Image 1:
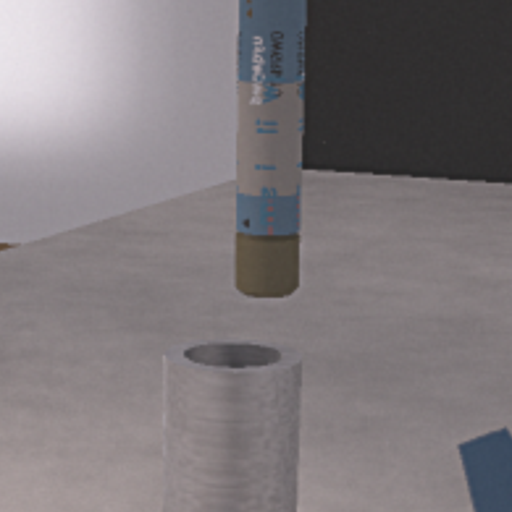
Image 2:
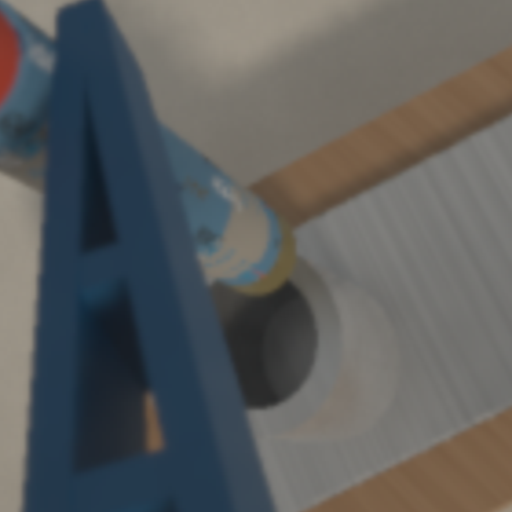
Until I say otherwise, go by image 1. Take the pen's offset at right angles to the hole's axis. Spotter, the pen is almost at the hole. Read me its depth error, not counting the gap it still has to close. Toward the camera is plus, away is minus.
+8 mm

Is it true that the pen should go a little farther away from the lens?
Yes

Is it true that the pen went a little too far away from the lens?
No

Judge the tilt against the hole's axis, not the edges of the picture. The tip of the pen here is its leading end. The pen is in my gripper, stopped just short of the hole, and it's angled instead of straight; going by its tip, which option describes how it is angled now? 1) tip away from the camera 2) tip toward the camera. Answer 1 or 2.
1

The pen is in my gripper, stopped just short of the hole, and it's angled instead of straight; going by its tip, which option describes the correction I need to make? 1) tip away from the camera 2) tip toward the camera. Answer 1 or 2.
2

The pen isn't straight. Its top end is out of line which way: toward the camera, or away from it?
toward

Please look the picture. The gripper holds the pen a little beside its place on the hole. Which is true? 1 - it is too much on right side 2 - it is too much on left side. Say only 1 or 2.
1

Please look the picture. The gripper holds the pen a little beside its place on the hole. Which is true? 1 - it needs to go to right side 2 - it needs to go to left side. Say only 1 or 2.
2

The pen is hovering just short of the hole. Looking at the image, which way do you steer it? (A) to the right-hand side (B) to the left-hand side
B
